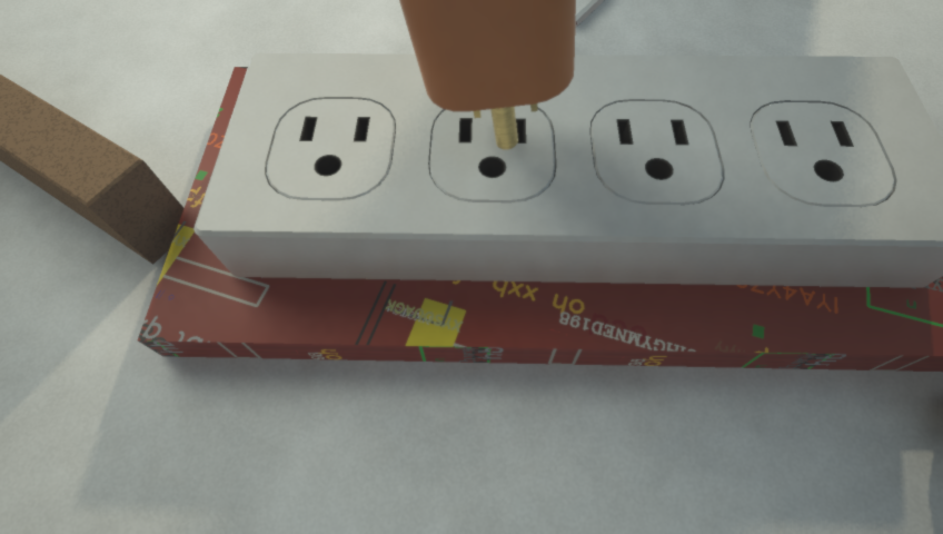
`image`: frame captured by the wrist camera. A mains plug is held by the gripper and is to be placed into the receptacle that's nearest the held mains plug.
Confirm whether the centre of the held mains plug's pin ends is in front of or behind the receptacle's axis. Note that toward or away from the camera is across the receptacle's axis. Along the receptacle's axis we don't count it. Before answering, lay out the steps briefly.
Lower end at (506, 122), receptacle at (492, 147)
Gap along the axis ≈ 5.7 mm
Pushed straight in, it lands at (505, 140)
Its miss has a component of 7.0 px away from the viewer
Scale that way ≈ 3.29 px/mm
Offset = 7.0 / 3.29 = 2.1 mm
Answer: Behind
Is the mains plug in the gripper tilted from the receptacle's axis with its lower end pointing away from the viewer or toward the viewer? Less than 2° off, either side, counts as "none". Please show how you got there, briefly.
Lower end at (506, 122)
20 mm back along its center line: (496, 47)
If it were straight, that would be at (511, 45)
The difference has a component of 1.0 px toward the viewer
At about 3.55 px/mm, that's 1.0 / 3.55 = 0.3 mm
Its top leans asin(0.3 / 20) = 1° that way, so its lower end points away from the viewer
Answer: none
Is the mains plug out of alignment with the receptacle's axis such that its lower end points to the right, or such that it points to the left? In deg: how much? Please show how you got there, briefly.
Lower end at (506, 122)
20 mm back along its center line: (496, 47)
If it were straight, that would be at (511, 45)
The difference has a component of 14.6 px to the left
At about 5.3 px/mm, that's 14.6 / 5.3 = 2.8 mm
Its top leans asin(2.8 / 20) = 8° that way, so its lower end points to the right
Answer: 8° right
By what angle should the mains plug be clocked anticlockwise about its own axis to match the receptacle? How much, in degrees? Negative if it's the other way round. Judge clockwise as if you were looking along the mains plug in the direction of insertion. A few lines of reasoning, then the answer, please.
Across its lower end, its midline runs from (474, 126) to (538, 119)
Matched to the receptacle, that would run from (474, 125) to (538, 119)
So it's rolled about 1° anticlockwise
Answer: -1
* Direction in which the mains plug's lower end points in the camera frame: [0.15, 0.47, 0.87]
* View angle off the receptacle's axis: 42°
